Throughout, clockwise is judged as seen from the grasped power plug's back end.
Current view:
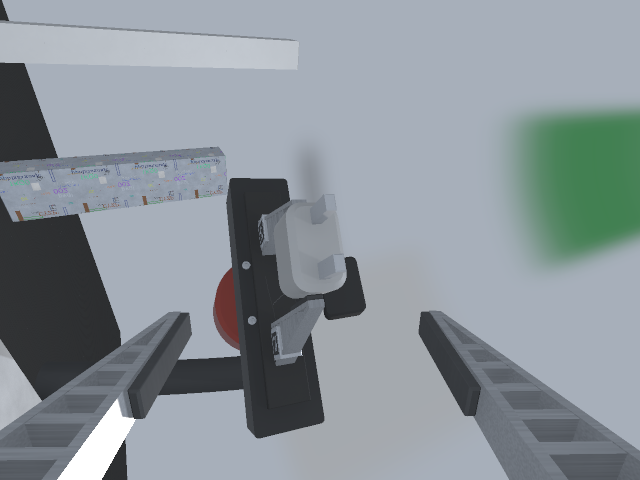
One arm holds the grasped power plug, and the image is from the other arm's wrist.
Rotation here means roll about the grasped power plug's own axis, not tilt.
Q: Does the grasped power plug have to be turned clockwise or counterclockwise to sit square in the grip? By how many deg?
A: 0°
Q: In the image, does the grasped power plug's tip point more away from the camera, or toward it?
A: toward
